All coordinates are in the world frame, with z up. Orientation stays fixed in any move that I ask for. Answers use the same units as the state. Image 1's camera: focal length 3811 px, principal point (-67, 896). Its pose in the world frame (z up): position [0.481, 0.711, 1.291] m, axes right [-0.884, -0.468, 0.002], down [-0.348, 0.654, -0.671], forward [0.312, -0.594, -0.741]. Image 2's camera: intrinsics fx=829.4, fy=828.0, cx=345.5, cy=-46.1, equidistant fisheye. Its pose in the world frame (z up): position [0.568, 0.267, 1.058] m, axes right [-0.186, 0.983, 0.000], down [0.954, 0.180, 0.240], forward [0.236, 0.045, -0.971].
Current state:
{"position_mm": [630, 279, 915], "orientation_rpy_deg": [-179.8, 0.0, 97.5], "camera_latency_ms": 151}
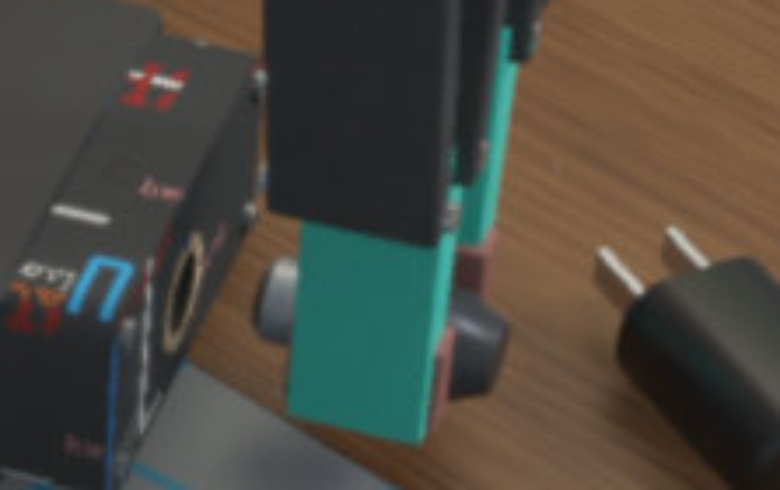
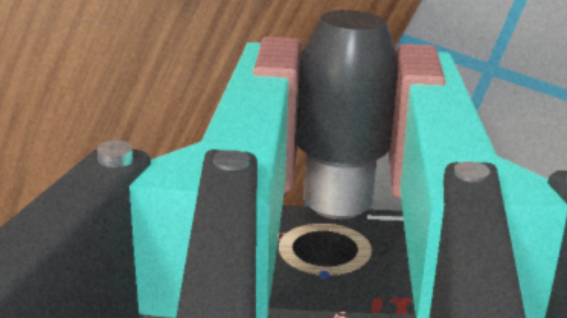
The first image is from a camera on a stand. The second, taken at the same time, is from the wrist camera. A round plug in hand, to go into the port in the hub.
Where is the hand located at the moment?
[630, 279, 915]
